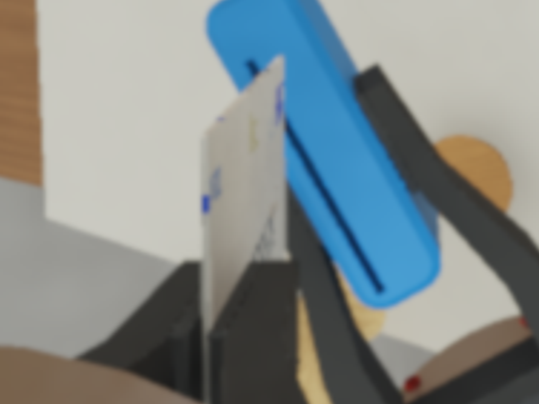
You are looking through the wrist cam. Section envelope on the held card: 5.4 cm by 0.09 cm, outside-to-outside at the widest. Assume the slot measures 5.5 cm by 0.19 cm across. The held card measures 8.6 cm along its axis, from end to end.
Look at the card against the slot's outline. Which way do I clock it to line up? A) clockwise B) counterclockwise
B
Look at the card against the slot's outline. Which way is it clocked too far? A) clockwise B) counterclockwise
A
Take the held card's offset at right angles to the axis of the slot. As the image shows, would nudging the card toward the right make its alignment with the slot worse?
No
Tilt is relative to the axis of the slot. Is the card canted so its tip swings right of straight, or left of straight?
Left
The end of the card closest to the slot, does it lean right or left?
It leans left.
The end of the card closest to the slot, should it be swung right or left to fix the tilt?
It should be swung right.
